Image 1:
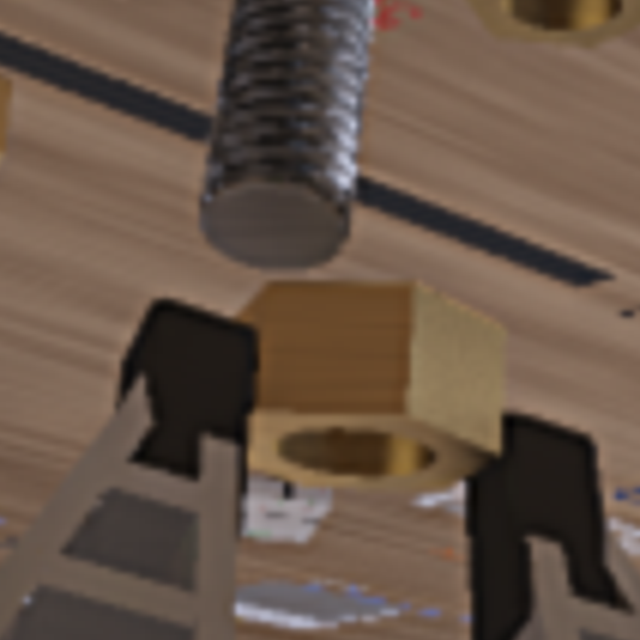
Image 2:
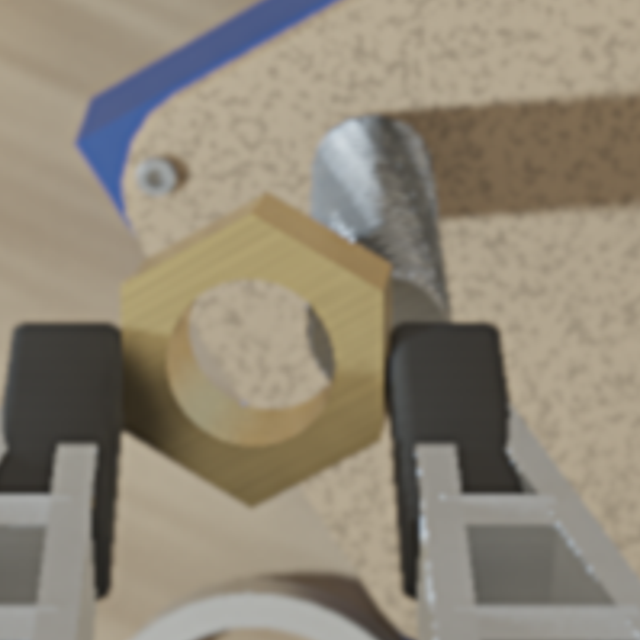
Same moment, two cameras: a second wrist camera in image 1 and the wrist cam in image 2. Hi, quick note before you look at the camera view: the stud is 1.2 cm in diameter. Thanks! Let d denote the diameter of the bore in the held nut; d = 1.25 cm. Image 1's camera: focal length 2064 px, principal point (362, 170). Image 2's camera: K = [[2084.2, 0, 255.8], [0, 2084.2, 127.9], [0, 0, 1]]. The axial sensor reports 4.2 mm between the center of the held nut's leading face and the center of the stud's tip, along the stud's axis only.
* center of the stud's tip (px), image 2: (379, 337)
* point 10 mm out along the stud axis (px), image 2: (382, 393)
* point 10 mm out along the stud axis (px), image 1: (258, 343)
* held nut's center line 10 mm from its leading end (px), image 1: (354, 450)
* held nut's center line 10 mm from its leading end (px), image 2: (251, 362)
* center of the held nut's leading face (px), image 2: (268, 331)
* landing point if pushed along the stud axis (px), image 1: (367, 279)
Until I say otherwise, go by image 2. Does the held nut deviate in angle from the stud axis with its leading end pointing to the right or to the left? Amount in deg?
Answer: right, 6°
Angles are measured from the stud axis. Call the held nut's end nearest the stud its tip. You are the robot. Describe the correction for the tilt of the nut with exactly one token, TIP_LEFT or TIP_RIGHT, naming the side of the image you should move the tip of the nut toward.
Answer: TIP_LEFT
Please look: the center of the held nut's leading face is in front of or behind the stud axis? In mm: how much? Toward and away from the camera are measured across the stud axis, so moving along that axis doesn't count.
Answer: in front, 2.4 mm
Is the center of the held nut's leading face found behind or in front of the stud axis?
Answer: in front
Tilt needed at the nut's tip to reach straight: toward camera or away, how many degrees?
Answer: Toward, 11°
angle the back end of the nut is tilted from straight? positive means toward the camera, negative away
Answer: +11°
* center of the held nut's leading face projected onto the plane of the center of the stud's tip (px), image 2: (270, 309)
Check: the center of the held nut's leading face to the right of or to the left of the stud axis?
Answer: left
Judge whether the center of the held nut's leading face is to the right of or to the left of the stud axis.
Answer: left
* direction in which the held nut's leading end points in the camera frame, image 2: [0.13, -0.13, 0.98]
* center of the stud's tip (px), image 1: (273, 232)
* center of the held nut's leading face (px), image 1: (363, 324)
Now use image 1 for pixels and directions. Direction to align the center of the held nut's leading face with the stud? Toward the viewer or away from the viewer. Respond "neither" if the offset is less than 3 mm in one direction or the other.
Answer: toward
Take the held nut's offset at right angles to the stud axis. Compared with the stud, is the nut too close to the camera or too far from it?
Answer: Too far
